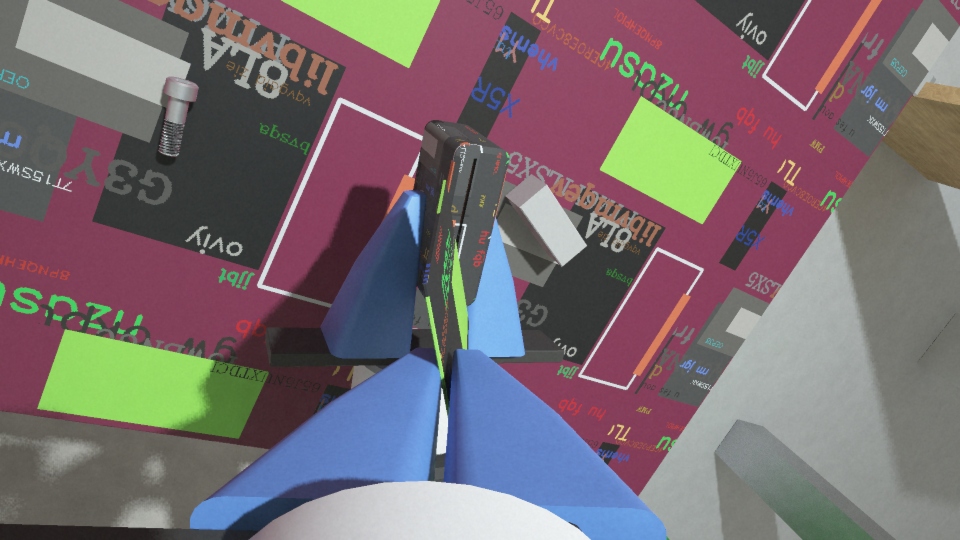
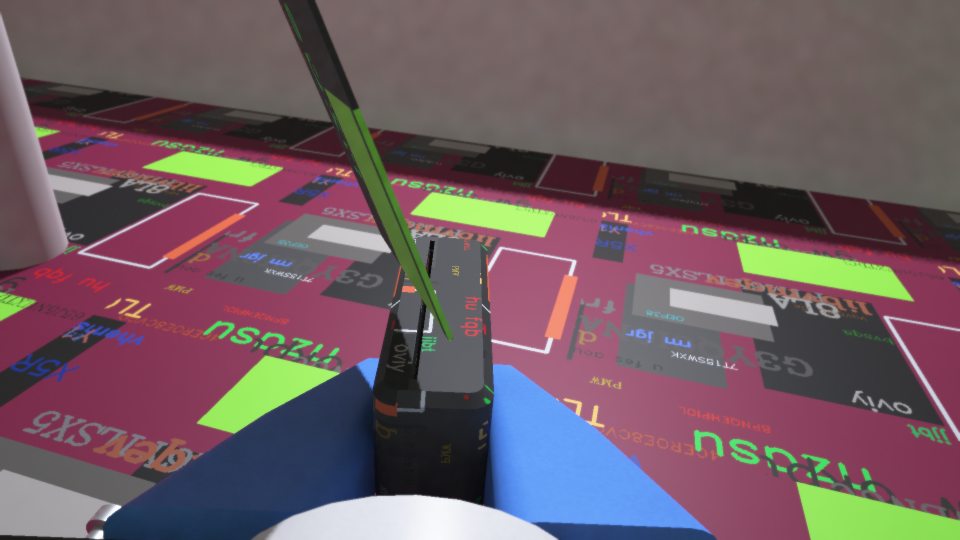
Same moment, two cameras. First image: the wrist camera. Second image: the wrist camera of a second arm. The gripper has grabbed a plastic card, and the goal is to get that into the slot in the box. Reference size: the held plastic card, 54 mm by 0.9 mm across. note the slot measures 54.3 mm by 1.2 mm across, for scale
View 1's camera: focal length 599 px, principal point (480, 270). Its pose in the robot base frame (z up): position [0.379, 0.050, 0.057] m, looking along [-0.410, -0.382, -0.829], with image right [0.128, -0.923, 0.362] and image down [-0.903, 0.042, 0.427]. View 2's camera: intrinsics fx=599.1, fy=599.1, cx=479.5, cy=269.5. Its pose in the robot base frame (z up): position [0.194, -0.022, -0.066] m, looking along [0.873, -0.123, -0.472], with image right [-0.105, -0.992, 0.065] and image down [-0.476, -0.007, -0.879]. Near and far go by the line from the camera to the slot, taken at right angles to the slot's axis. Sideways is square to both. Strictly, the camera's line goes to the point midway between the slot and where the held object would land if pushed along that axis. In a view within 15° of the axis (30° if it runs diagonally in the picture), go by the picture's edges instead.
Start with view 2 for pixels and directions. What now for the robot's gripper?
Tilt the plastic card's rear end 21.3 degrees right, pivoting on its tip. Roll it 20.2 degrees clockwise, as seen from its rear end. Move the plastic card 2.9 mm right and 5.5 mm farther from the camera. Then guide it straight in.
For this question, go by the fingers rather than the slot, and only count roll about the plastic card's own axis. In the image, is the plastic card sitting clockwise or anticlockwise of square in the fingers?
anticlockwise
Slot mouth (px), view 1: (459, 231)
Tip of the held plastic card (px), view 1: (456, 254)
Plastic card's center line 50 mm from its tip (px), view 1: (451, 319)
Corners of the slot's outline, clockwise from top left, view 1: (473, 161), (476, 161), (446, 295), (443, 295)
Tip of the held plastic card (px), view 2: (410, 277)
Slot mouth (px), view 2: (424, 296)
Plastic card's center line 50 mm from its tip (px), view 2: (298, 14)
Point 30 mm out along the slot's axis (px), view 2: (428, 159)
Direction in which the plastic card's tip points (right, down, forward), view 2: [0.30, 0.84, 0.46]
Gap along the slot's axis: 7.7 mm
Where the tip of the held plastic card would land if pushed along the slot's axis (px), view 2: (410, 310)
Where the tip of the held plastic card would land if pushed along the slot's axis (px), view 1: (449, 245)
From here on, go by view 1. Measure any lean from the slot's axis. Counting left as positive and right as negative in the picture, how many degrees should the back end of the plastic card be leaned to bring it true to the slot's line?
-14.0°
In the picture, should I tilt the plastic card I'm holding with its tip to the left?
Yes
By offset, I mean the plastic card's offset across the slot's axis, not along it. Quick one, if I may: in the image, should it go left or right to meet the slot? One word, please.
right
